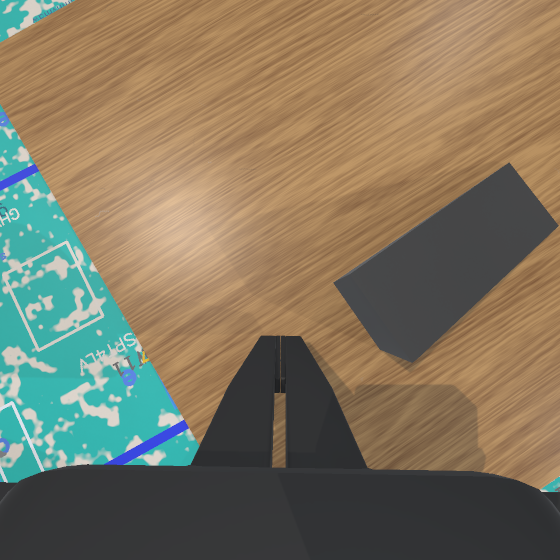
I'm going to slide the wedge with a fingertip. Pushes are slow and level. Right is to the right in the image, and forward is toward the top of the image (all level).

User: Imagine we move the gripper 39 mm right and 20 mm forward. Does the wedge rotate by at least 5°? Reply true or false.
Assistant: false

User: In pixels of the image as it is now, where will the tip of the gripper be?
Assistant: (367, 297)
